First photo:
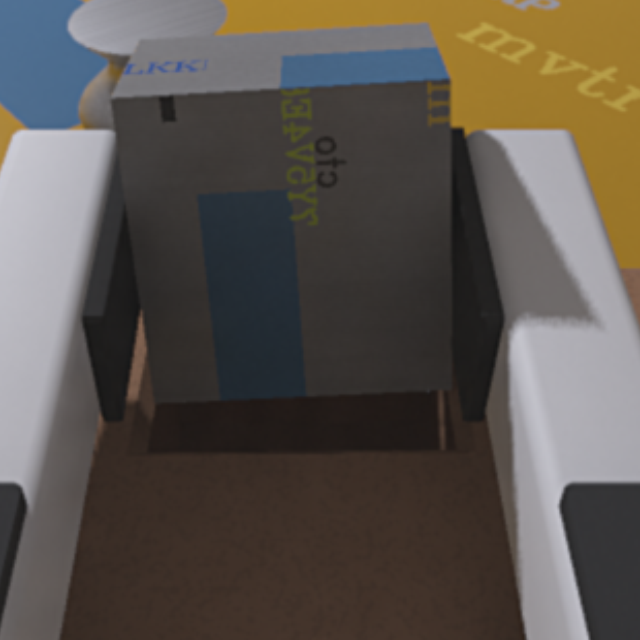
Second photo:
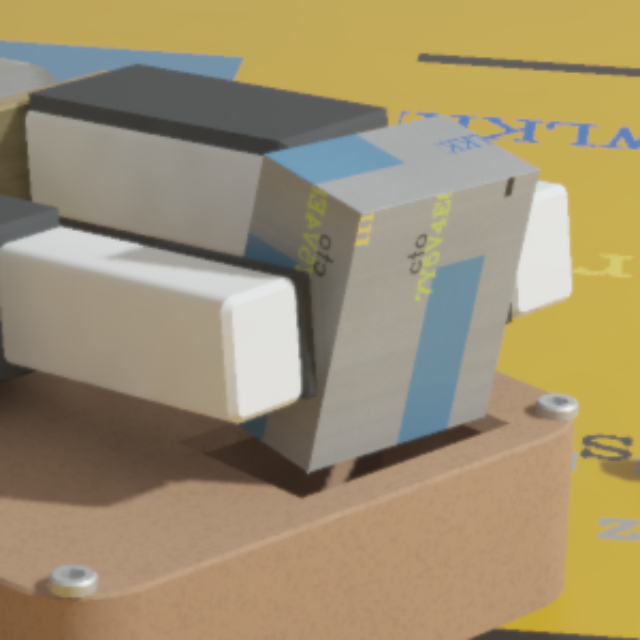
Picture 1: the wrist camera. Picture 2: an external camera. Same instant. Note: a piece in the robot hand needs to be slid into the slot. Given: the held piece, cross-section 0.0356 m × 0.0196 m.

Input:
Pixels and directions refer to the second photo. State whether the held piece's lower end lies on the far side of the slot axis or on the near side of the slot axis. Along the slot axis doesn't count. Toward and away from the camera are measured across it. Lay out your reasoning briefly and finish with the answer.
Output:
The second photo: lower end at (351, 412), slot at (346, 432)
The first photo: lower end at (302, 347), slot at (301, 372)
Let g be the gap along the axis, d the offset away from the second photo's camera, and s the offset to the right in the second photo
s ≈ 0.6 mm
In the second photo it looks 2.8 mm out along the axis: 0.92 g + 0.39 d = 2.8
In the first photo it looks 3.1 mm out along the axis: 0.68 g - 0.5 d + 0.53 s = 3.1
Solving: g = 3.4 mm, d = -0.9 mm
Answer: near side
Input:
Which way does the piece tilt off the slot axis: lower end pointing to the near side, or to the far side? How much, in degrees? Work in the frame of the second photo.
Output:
far side, 5°
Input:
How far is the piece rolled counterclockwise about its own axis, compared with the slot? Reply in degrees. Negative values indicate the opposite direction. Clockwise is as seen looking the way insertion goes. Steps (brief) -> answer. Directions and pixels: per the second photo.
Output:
Across its lower end, its midline runs from (304, 382) to (398, 444)
Matched to the slot, that would run from (305, 382) to (398, 444)
So it's rolled about 1° counterclockwise
Answer: 1
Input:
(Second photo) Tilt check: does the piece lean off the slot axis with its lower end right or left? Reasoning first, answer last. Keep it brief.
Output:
Lower end at (351, 412)
30 mm back along its center line: (391, 223)
If it were straight, that would be at (360, 213)
The difference has a component of 30.6 px right
At about 7.15 px/mm, that's 30.6 / 7.15 = 4.3 mm
Its upper end leans asin(4.3 / 30) = 8° that way, so its lower end points left
Answer: left
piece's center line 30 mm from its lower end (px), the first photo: (286, 133)
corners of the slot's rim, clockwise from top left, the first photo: (167, 315), (437, 311), (457, 438), (145, 441)
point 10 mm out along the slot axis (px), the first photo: (299, 314)
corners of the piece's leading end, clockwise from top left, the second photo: (213, 408), (391, 357), (485, 416), (308, 472)
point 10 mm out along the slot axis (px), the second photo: (349, 366)
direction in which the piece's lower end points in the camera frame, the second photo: [-0.21, 0.93, 0.30]
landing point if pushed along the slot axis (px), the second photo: (350, 435)
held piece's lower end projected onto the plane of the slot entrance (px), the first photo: (303, 365)
